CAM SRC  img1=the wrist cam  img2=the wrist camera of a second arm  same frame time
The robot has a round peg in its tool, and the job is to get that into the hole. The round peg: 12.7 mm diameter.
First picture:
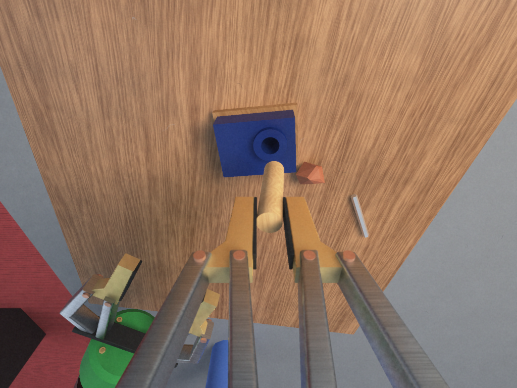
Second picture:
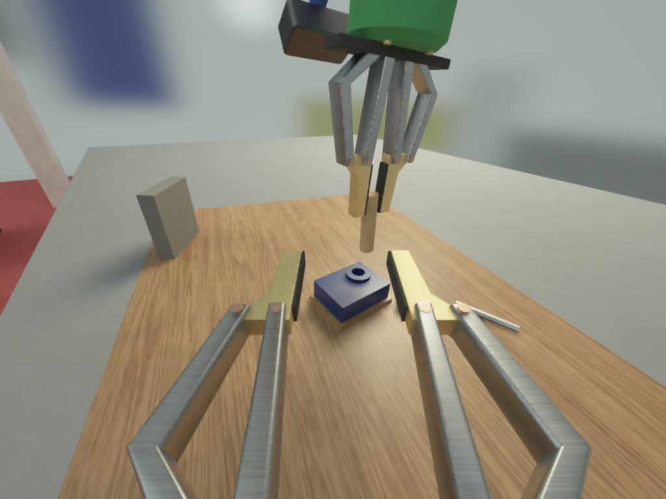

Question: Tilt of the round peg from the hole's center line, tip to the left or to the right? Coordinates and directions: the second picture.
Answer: right
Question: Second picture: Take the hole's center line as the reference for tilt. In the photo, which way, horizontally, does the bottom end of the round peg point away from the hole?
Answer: Right
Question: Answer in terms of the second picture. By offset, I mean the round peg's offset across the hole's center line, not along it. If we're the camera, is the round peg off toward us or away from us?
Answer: toward us
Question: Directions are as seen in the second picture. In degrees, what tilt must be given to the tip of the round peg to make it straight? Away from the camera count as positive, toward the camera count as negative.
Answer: -2.1°
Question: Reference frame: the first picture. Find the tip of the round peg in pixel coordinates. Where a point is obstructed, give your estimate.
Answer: (274, 169)
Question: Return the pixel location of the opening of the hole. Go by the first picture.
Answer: (270, 145)
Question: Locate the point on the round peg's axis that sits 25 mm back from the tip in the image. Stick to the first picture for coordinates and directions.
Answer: (272, 191)
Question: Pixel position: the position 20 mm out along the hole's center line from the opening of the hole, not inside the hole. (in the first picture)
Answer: (270, 158)
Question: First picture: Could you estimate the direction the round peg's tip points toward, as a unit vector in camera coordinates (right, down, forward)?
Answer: [0.10, -0.56, 0.82]
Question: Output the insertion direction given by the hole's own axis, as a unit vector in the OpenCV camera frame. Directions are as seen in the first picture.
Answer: [0.04, -0.56, 0.83]
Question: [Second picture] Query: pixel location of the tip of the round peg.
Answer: (366, 249)
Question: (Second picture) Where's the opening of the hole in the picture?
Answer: (358, 271)
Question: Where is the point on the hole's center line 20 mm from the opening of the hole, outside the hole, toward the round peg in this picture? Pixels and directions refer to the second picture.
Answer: (360, 254)
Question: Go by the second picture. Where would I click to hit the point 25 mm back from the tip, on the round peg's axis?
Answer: (368, 224)
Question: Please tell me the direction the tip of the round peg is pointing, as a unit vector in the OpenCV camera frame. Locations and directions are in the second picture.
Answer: [0.00, 0.84, 0.54]
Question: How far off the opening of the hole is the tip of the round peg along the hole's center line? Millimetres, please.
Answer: 28 mm
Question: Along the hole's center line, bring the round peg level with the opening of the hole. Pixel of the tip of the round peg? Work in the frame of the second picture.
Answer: (363, 273)
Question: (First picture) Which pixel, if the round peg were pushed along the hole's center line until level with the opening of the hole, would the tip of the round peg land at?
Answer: (273, 151)
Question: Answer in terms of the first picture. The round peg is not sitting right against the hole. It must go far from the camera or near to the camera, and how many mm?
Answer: Near to the camera, by 5 mm.
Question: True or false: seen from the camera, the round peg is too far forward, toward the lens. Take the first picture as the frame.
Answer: False
